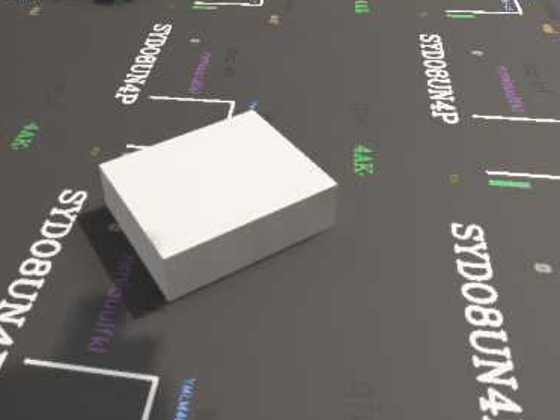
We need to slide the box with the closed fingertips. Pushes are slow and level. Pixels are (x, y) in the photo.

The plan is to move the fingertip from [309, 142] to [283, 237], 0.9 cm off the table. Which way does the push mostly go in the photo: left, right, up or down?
down

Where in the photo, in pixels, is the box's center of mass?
[215, 194]

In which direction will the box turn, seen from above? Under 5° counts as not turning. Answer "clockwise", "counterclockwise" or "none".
clockwise
